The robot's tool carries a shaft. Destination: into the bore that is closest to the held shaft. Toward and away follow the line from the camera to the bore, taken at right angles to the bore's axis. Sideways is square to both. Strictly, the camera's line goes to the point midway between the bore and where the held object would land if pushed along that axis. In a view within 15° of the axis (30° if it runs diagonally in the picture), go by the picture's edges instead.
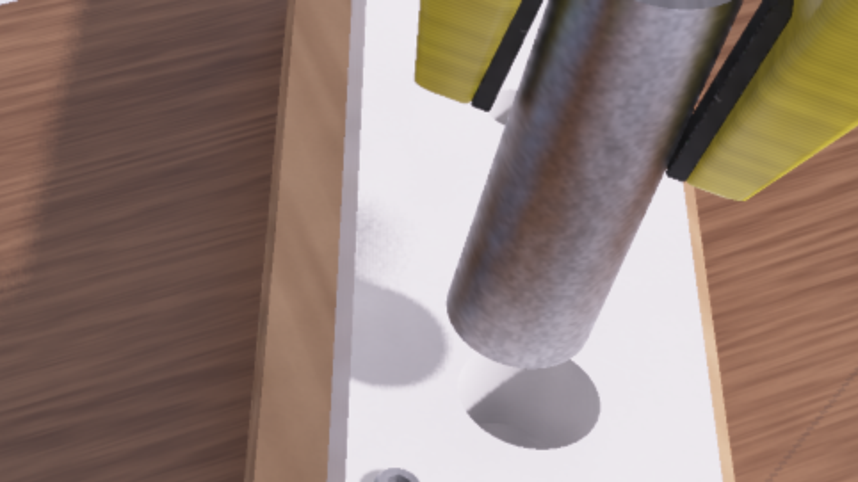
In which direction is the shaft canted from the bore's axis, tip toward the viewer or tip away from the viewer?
Away

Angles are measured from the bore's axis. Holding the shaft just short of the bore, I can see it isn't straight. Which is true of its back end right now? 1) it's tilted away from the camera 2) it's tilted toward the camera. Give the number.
2

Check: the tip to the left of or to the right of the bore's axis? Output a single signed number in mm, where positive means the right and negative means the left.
-4

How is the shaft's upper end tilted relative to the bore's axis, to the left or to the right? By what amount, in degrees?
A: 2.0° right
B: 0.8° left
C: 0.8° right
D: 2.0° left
A
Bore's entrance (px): [528, 394]
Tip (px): [518, 312]
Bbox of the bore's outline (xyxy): [458, 342, 600, 449]
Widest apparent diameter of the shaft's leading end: 147 px
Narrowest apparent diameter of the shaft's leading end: 105 px
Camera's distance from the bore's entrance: 19.9 cm
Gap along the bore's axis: 12 mm
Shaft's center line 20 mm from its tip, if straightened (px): [566, 173]
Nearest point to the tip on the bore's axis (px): [555, 324]
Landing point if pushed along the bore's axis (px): [493, 383]
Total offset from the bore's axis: 4 mm
